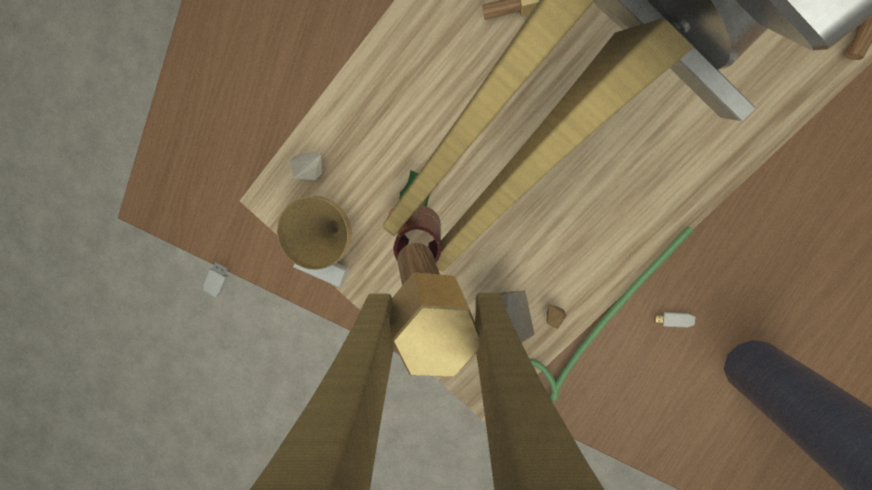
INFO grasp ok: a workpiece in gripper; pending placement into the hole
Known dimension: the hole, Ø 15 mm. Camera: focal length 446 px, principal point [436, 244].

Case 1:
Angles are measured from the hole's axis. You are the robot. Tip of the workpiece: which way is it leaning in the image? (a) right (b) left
b
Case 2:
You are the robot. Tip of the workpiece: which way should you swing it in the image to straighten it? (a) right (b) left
a
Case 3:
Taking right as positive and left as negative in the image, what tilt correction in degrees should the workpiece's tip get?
10.5°
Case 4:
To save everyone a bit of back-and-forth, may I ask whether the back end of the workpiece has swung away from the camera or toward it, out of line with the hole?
Away
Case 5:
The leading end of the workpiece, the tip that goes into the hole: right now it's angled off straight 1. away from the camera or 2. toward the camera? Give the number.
2
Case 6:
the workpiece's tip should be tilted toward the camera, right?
no
